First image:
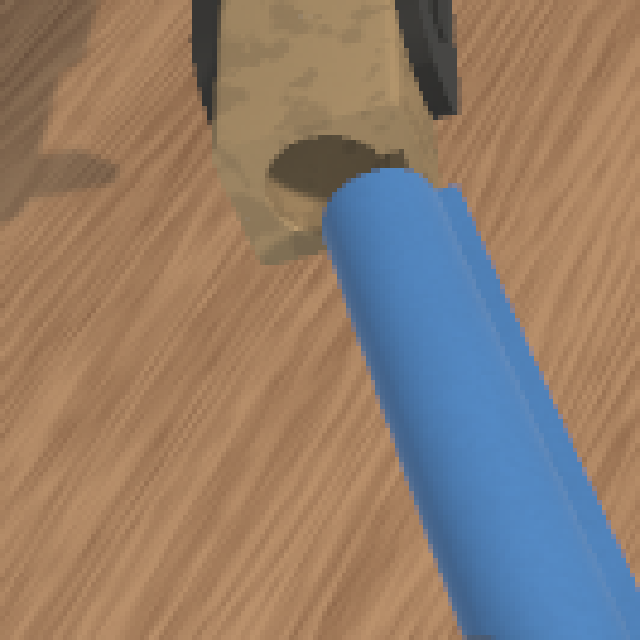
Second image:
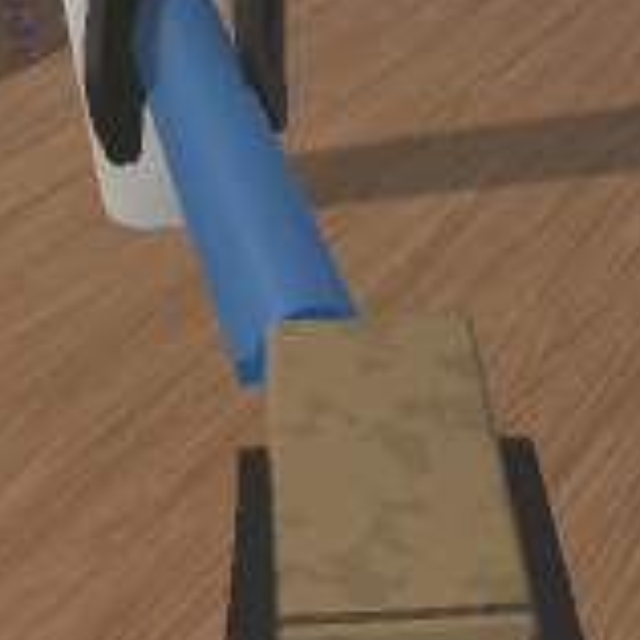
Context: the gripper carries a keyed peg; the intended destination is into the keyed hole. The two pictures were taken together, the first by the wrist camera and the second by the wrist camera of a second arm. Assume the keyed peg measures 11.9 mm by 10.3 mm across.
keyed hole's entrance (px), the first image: (328, 187)
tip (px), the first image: (382, 218)
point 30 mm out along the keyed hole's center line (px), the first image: (336, 443)
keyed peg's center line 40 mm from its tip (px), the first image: (518, 571)
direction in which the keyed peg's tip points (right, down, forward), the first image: [-0.33, -0.49, 0.81]
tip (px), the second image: (313, 356)
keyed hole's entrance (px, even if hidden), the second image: (369, 384)
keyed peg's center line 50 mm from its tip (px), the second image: (213, 110)
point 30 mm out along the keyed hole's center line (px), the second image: (348, 201)
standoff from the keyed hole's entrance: 5.2 mm
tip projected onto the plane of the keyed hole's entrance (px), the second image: (316, 392)
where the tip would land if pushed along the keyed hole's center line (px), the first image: (379, 179)
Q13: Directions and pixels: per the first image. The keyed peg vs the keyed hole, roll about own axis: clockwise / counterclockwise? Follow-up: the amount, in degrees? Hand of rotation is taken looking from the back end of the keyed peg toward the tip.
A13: clockwise, 7°
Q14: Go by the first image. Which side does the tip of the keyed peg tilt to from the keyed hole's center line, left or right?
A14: left
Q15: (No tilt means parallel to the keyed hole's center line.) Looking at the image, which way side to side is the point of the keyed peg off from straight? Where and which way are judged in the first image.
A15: Left
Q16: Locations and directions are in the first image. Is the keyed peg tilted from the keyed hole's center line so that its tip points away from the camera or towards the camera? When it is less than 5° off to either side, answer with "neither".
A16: neither
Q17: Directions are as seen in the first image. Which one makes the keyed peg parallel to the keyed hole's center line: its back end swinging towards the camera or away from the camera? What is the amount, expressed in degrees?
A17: away, 1°
